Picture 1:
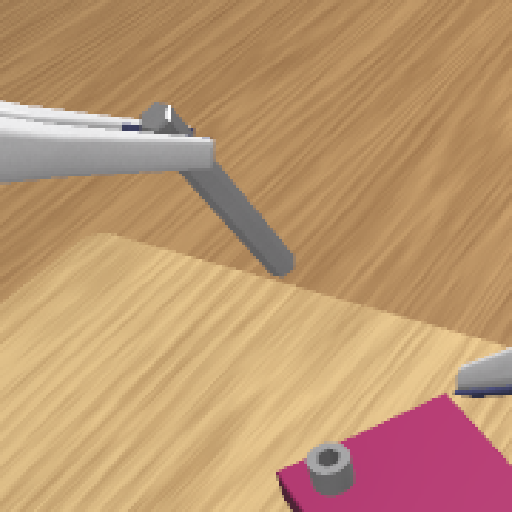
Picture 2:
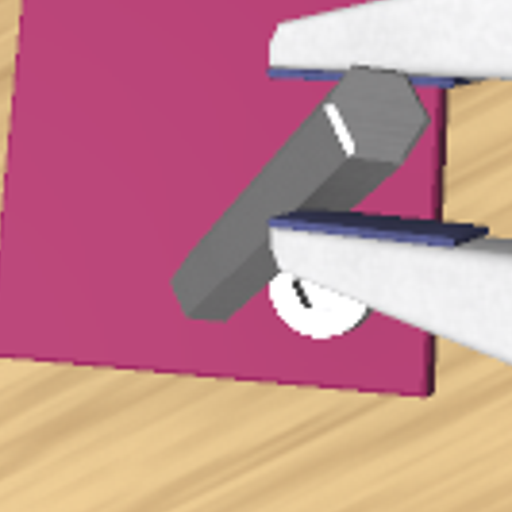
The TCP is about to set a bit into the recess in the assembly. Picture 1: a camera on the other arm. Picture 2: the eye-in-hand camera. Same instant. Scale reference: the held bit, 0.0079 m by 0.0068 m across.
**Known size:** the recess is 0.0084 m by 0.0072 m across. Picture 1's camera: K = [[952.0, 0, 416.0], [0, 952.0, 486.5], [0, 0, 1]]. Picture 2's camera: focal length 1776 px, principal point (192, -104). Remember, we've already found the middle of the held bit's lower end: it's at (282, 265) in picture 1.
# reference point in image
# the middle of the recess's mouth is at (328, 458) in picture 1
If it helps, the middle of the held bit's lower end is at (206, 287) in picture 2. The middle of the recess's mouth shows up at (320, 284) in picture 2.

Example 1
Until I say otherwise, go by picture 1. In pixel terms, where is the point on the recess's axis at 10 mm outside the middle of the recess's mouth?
(322, 436)
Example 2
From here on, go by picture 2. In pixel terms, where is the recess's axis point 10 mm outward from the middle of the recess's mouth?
(309, 284)
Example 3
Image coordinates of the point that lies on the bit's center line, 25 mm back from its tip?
(263, 230)
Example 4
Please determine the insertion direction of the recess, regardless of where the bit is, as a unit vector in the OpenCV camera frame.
[0.22, 0.21, 0.95]
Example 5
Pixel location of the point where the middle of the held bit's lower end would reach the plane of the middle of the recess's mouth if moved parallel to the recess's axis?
(317, 288)
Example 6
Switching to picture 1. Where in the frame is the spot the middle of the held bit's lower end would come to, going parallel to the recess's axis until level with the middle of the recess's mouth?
(328, 456)
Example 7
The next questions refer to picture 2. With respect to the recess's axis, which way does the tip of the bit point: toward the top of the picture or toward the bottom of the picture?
Down
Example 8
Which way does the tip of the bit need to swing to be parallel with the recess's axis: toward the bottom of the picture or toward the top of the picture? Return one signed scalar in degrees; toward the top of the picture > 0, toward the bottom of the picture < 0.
+11
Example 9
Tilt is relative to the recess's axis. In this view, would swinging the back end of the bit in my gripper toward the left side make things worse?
No
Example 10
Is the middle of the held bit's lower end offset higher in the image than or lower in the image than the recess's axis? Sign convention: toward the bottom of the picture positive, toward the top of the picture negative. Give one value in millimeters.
+0.5
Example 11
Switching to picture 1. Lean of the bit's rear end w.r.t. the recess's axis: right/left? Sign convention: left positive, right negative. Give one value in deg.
+18
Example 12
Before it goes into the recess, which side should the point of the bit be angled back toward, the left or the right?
It should be angled back toward the left.
